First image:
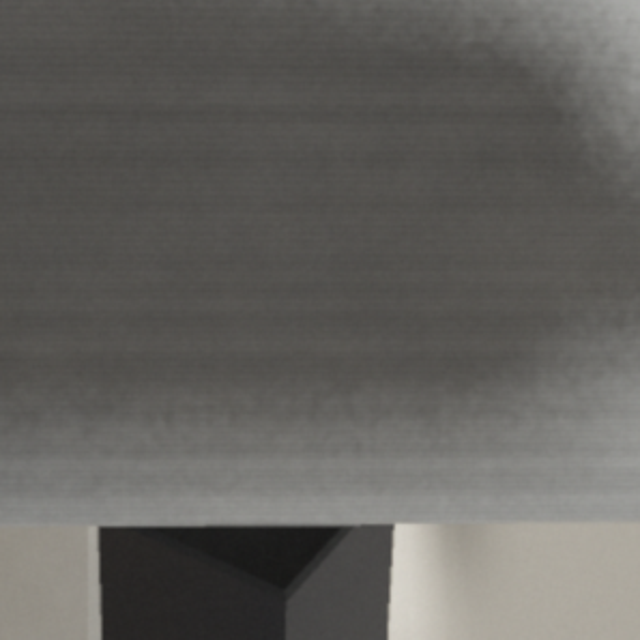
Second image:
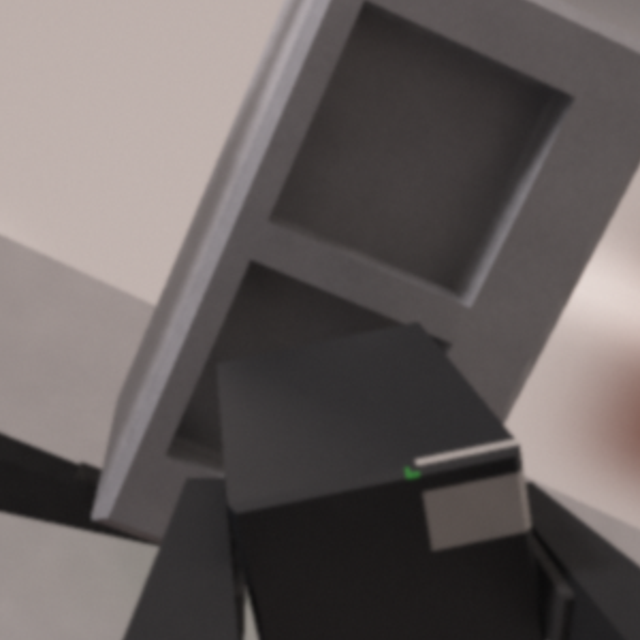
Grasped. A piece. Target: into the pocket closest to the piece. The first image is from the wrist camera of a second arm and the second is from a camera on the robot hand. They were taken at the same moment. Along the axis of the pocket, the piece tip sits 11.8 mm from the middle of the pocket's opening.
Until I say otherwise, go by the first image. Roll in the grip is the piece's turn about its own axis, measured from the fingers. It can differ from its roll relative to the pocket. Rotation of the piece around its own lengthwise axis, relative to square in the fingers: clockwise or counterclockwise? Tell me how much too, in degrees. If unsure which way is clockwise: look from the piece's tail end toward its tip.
counterclockwise, 13°
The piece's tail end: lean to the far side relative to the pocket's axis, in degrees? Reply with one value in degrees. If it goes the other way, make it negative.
0
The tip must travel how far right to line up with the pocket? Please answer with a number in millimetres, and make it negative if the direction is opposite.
0
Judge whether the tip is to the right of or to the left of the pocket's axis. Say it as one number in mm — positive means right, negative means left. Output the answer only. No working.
0
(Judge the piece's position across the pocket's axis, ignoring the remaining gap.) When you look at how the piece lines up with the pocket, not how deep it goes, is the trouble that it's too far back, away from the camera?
Yes
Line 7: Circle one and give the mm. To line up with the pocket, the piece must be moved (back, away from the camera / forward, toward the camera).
Forward, toward the camera, 3 mm
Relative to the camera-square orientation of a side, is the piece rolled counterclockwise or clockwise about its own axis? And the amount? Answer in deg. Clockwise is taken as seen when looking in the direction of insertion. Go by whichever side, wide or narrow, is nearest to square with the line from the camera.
counterclockwise, 33°
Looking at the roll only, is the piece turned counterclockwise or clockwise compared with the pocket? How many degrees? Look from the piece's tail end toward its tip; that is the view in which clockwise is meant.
counterclockwise, 35°
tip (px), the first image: (251, 490)
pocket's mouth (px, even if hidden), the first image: (252, 417)
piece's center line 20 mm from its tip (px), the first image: (249, 625)
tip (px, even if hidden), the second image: (334, 435)
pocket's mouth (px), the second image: (307, 400)
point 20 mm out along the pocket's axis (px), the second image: (323, 450)
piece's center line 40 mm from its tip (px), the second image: (387, 578)
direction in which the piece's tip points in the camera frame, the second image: [-0.04, -0.28, 0.96]
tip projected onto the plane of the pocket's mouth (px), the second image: (324, 406)
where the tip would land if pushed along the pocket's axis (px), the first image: (252, 405)
